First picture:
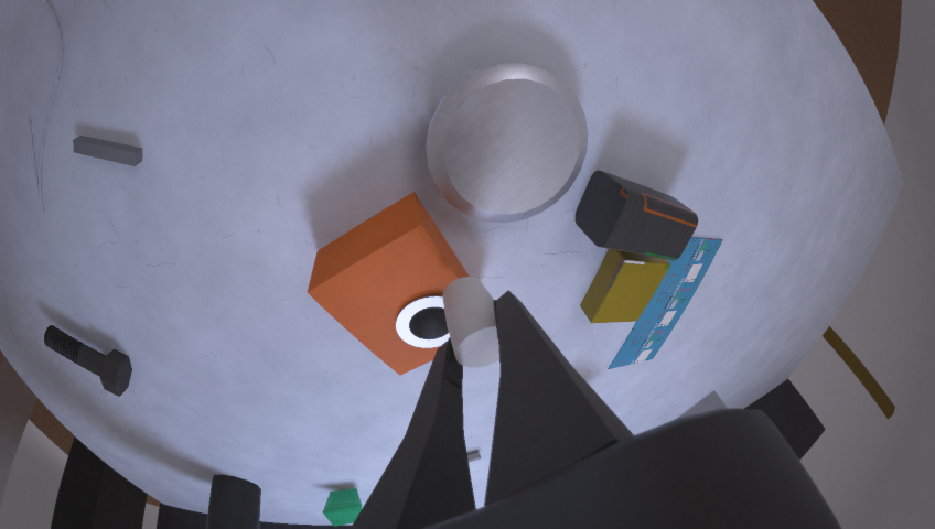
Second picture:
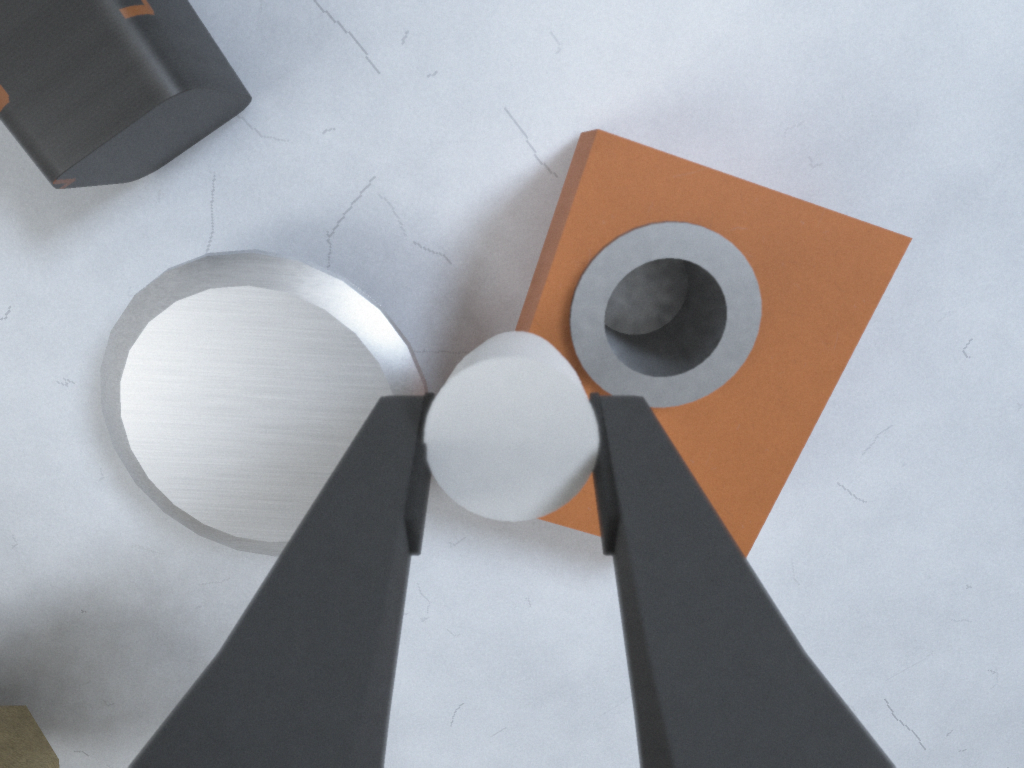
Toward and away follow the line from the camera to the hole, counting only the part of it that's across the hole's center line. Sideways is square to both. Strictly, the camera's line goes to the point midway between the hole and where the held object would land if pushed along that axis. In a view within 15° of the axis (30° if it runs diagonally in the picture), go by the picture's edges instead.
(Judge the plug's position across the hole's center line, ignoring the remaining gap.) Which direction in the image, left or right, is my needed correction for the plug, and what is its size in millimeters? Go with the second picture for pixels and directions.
Right, 29 mm
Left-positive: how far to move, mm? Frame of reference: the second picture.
-29 mm
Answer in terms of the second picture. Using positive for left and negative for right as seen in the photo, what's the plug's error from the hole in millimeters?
+29 mm
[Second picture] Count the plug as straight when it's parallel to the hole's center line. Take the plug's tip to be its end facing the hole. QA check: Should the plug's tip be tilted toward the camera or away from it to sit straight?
The tip should be tilted 4° toward the camera.
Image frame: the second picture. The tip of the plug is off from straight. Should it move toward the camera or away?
toward
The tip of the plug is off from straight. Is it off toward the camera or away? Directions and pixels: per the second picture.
away
